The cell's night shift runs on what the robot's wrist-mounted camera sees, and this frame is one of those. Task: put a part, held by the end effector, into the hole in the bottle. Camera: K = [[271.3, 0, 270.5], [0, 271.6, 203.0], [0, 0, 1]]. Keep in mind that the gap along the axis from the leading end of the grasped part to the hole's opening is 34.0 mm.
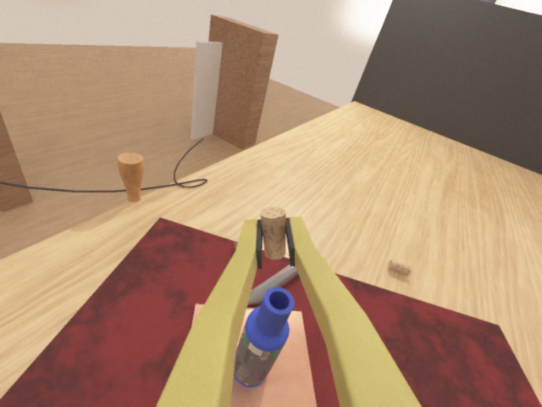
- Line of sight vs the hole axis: 36°
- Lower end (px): [275, 253]
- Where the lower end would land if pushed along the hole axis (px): [262, 289]
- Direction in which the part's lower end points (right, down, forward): [0.06, 0.91, 0.41]
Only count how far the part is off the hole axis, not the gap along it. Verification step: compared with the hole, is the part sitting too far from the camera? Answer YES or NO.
YES
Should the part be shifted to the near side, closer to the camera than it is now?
Yes
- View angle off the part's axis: 56°
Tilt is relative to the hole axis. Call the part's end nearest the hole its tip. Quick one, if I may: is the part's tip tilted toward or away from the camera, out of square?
Toward
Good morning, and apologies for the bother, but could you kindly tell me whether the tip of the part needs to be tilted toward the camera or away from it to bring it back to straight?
Away
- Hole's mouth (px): [279, 300]
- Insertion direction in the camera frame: [-0.23, 0.78, 0.59]
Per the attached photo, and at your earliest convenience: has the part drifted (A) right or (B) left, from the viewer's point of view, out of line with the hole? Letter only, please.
B
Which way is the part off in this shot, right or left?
It's off to the left.
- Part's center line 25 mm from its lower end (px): [272, 213]
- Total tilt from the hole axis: 21°
